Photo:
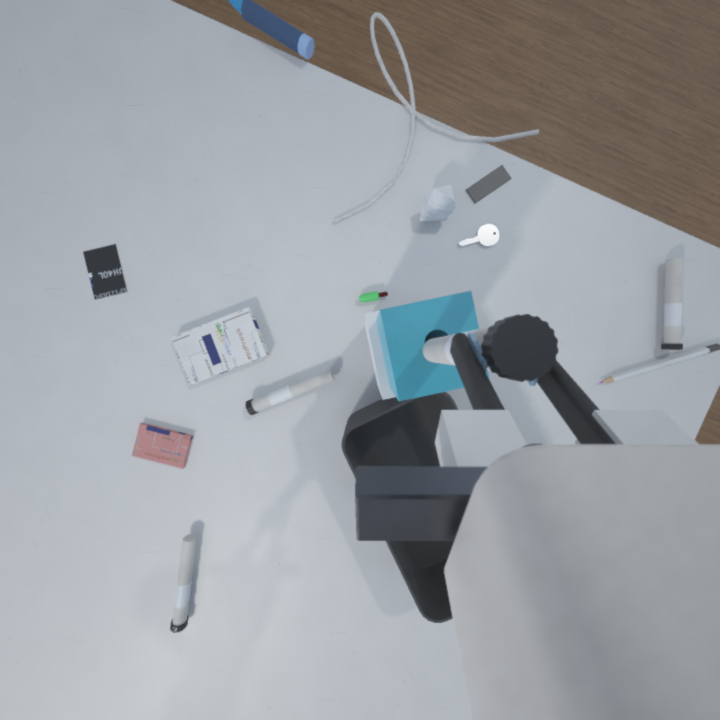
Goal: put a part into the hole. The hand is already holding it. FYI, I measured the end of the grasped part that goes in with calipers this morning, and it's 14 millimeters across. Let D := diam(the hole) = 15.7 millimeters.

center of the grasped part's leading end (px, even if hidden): [434, 350]
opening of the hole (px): [437, 342]
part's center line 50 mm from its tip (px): [460, 349]
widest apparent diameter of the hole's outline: 26 px
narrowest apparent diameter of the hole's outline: 26 px
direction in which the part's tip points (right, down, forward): [0.00, -0.01, 1.00]
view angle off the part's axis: 13 degrees
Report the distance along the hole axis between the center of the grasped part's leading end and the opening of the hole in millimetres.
Hard to tell when looking along the axis: probably 0 to 15 mm. A side view would help.
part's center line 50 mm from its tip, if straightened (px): [460, 349]
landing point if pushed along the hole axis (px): [434, 350]
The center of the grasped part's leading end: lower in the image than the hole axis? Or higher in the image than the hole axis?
lower
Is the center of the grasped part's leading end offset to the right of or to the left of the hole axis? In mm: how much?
left, 2 mm
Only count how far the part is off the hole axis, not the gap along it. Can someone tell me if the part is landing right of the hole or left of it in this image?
It's landing left of it.
